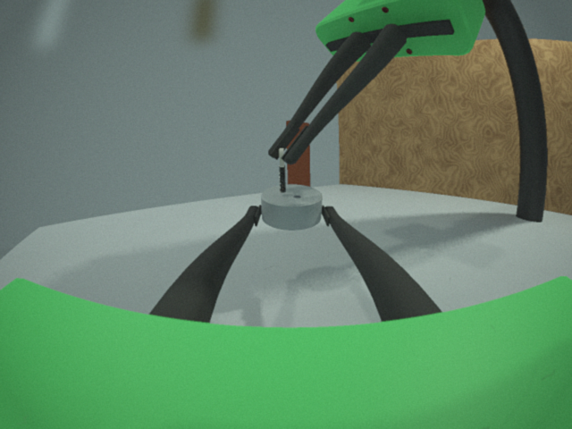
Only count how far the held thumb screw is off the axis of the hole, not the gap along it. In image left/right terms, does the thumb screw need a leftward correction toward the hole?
No
